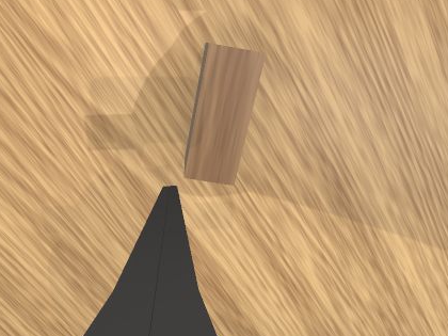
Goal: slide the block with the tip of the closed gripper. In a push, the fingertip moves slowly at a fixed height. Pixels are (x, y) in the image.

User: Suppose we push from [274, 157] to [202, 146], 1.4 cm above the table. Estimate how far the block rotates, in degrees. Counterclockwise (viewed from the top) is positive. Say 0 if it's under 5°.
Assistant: -31
